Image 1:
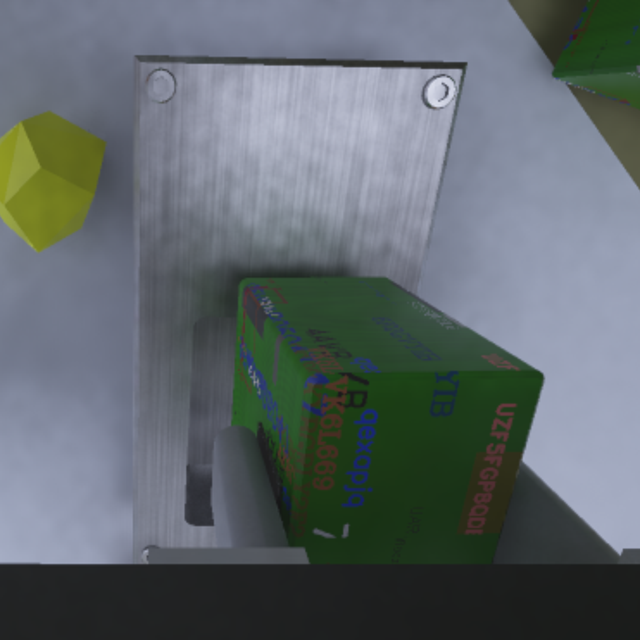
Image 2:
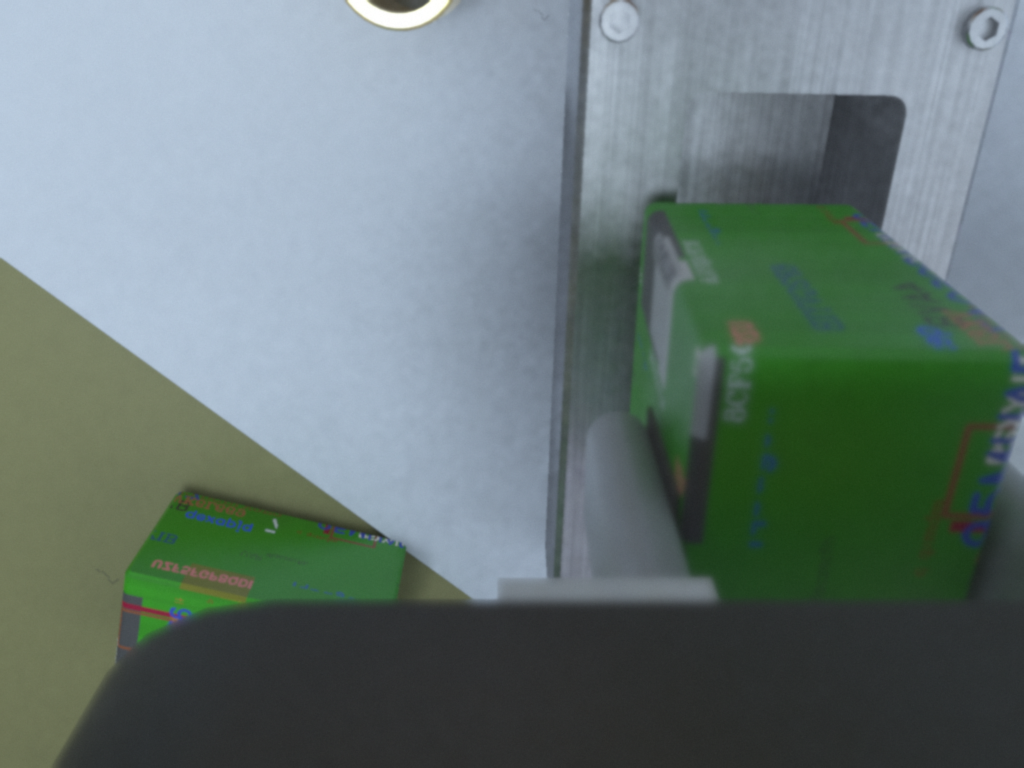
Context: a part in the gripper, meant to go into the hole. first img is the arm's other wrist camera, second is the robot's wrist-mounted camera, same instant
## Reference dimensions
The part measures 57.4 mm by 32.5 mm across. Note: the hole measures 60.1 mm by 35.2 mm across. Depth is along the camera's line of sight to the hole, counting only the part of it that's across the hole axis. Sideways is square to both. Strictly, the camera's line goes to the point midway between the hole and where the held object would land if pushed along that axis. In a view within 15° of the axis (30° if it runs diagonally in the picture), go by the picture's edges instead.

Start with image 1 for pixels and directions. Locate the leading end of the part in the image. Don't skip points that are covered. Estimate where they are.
(301, 399)
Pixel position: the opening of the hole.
(257, 430)
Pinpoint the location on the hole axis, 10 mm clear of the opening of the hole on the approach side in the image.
(263, 450)
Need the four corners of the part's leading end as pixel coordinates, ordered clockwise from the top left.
(242, 281), (385, 279), (351, 498), (229, 501)
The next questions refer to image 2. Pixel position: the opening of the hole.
(770, 275)
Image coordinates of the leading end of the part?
(728, 369)
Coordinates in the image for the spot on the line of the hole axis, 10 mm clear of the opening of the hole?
(787, 295)
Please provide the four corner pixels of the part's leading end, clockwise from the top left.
(649, 206), (849, 208), (794, 506), (627, 502)
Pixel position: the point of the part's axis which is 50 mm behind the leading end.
(808, 554)
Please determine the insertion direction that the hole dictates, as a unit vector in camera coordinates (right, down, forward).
[0.00, -0.43, 0.90]
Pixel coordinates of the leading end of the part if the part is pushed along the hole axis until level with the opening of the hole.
(715, 347)
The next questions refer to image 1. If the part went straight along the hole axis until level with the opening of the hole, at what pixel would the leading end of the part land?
(293, 382)
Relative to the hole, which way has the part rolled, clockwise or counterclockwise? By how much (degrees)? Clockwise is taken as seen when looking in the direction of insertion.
counterclockwise, 1 deg
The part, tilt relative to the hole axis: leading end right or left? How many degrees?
left, 3 deg
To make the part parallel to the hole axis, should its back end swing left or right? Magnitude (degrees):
left, 3 deg
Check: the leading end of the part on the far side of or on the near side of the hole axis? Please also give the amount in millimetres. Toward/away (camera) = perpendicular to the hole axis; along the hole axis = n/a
near side, 9 mm
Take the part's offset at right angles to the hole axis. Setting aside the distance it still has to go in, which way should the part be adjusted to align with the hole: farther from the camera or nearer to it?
Farther
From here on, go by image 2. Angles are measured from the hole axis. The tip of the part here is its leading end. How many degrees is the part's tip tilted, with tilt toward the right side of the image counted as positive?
2°
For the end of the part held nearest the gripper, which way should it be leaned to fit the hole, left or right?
right
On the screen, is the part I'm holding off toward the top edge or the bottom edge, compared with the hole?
bottom
